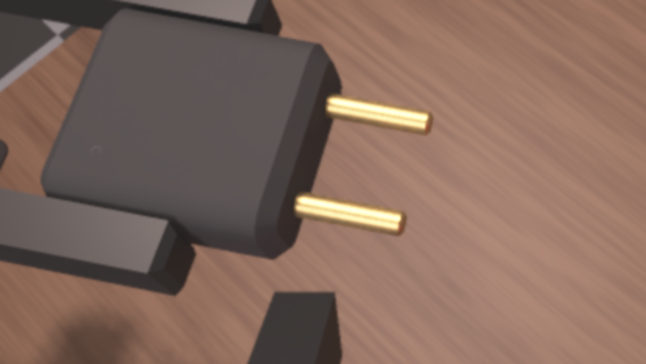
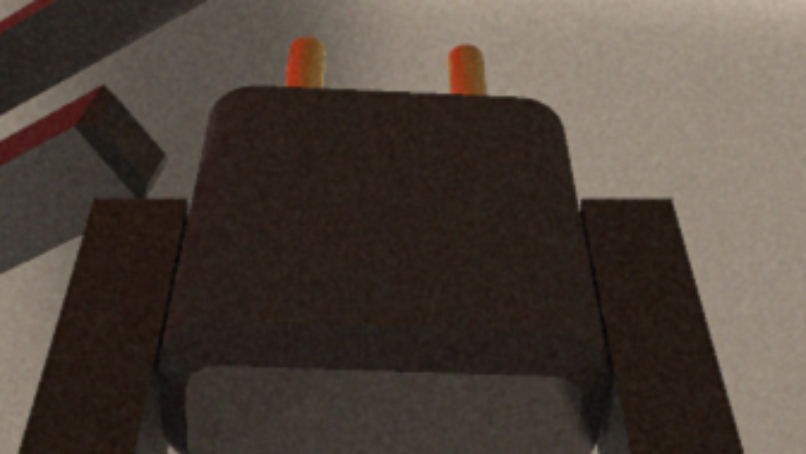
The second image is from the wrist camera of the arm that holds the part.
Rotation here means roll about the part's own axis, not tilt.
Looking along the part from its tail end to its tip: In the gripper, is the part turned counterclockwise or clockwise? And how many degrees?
clockwise, 3 degrees
